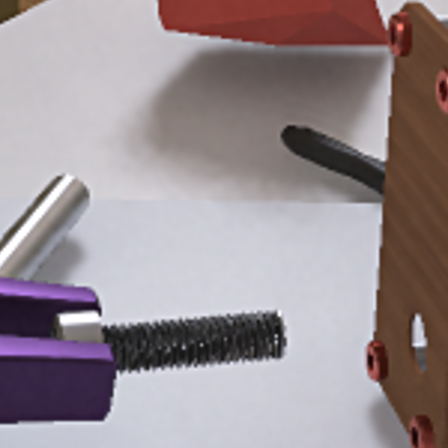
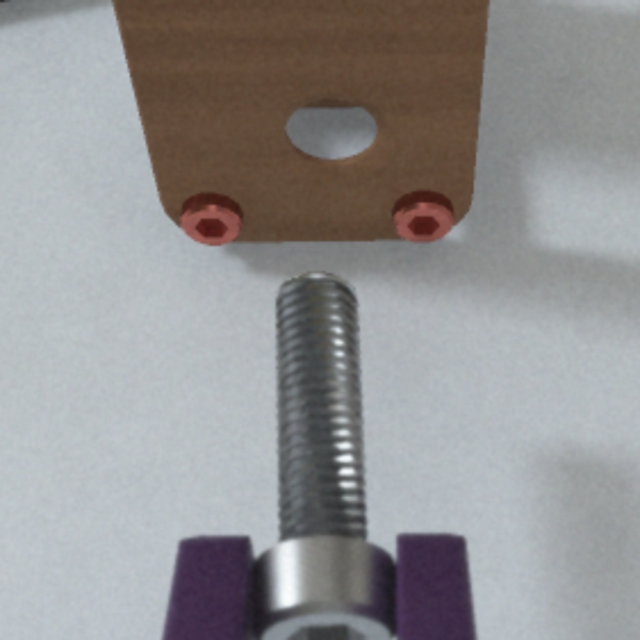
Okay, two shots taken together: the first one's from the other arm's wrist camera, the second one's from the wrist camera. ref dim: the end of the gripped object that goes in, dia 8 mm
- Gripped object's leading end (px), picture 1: (279, 334)
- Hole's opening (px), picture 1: (412, 343)
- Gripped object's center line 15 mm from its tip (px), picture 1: (186, 343)
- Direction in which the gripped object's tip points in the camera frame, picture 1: [0.97, -0.06, 0.25]
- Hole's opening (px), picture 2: (331, 140)
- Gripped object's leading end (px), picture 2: (316, 296)
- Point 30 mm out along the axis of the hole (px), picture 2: (334, 388)
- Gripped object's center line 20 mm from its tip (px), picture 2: (321, 480)
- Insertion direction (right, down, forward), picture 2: [-0.04, -0.92, 0.38]
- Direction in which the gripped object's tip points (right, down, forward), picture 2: [-0.06, -0.92, 0.40]
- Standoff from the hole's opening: 21.6 mm
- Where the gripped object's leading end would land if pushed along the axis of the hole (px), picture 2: (316, 119)
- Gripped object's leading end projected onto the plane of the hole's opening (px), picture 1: (411, 322)
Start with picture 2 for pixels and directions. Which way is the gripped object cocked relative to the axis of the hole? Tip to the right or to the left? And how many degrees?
1° left
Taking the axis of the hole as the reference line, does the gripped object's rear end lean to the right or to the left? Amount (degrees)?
1° right
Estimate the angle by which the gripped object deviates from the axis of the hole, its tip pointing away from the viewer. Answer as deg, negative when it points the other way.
1
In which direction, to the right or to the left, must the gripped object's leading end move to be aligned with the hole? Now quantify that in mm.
1.6 mm right
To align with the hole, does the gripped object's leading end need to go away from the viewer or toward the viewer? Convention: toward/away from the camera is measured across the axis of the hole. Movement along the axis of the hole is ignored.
Away
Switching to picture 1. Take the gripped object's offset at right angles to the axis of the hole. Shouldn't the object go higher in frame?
No
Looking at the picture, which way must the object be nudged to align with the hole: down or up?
Down
